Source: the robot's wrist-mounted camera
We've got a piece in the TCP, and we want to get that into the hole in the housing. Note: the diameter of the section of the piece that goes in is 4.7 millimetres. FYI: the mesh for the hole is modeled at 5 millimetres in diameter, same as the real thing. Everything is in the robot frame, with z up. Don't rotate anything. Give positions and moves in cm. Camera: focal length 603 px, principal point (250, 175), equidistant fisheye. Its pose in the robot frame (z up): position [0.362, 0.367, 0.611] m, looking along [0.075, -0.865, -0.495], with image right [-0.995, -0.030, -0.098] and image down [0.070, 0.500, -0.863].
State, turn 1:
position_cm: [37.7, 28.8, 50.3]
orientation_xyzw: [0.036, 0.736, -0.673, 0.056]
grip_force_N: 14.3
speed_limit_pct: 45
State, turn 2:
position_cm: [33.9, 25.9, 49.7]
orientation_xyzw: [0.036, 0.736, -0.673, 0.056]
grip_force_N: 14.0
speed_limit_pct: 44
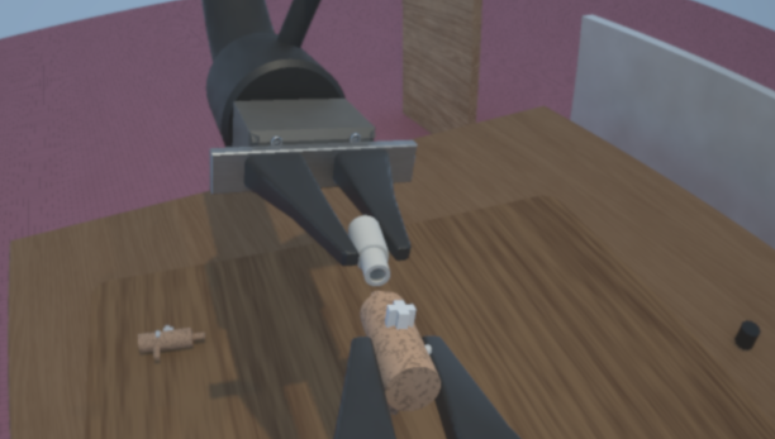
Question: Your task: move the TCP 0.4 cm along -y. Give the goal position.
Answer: [33.9, 25.5, 49.7]

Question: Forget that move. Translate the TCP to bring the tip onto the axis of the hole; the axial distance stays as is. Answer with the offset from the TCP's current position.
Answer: [-0.2, 0.0, 0.1]

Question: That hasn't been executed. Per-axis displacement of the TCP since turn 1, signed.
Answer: [-3.8, -2.9, -0.6]

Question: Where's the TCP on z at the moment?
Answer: 49.7 cm

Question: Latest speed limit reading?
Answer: 44%
